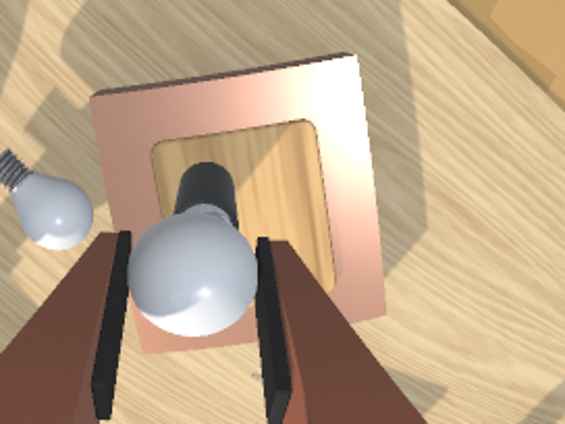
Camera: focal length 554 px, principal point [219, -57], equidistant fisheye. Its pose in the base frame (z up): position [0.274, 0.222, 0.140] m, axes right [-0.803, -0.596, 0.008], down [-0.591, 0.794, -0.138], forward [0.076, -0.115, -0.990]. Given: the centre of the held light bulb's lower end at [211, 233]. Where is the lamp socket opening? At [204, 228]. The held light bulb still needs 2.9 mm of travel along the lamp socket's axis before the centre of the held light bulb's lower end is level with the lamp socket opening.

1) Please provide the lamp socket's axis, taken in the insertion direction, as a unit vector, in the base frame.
[0.00, 0.00, -1.00]
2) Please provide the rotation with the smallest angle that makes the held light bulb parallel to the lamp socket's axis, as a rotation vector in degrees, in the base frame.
[1, -8, 0]
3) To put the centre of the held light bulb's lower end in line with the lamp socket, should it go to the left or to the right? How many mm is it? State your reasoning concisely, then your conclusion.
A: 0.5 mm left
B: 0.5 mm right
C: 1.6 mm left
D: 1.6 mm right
Leading end at [211, 233], lamp socket at [204, 228]
Gap along the axis ≈ 2.9 mm
Pushed straight in, it lands at [211, 228]
Its miss has a component of 6.4 px to the right
Scale that way ≈ 4.09 px/mm
Offset = 6.4 / 4.09 = 1.6 mm
Answer: C
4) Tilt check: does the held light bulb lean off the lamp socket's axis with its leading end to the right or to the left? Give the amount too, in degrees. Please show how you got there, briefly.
Leading end at [211, 233]
30 mm back along its center line: [190, 280]
If it were straight, that would be at [210, 289]
The difference has a component of 20.5 px to the left
At about 5.31 px/mm, that's 20.5 / 5.31 = 3.9 mm
Its tail end leans asin(3.9 / 30) = 7° that way, so its leading end points to the right
Answer: right, 7°
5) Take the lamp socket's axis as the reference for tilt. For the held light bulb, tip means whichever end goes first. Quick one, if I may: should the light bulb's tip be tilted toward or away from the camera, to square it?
Toward
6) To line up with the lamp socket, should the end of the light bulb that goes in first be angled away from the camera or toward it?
toward
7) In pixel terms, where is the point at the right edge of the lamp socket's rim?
[232, 229]
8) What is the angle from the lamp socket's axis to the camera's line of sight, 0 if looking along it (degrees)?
22°
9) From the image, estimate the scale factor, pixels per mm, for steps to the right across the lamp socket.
4.1
